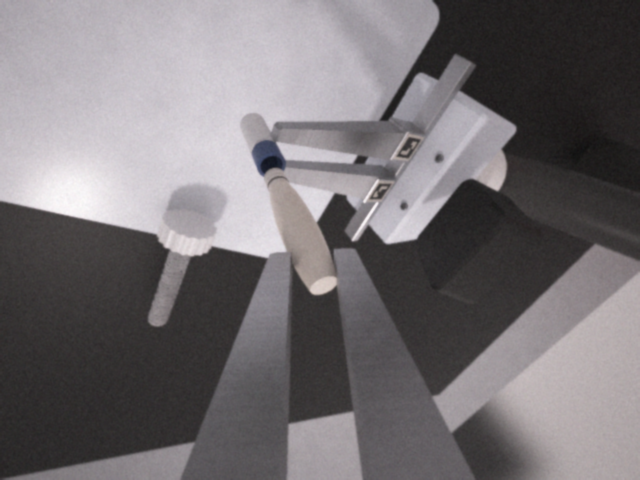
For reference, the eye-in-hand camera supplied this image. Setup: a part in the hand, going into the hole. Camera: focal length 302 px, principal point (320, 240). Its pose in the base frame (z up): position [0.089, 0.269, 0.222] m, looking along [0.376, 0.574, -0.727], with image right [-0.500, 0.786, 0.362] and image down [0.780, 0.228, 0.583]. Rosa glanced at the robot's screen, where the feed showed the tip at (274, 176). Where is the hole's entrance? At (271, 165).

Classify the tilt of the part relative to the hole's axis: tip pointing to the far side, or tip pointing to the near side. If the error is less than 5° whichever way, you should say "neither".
neither
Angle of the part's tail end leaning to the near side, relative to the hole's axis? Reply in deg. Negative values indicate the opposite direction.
0
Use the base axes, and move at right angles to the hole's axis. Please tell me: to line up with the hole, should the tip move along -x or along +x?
-x
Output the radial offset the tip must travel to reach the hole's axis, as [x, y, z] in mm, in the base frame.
[-1.3, -0.1, 0.2]
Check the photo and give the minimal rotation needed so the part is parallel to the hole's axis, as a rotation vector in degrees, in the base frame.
[0, 0, 0]
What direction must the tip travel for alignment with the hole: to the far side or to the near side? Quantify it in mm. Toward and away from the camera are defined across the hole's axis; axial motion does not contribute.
near side, 0.9 mm
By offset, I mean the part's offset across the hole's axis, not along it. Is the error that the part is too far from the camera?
Yes
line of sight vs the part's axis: 38°
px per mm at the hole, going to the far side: 2.2
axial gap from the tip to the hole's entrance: 5.5 mm
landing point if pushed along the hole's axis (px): (270, 168)
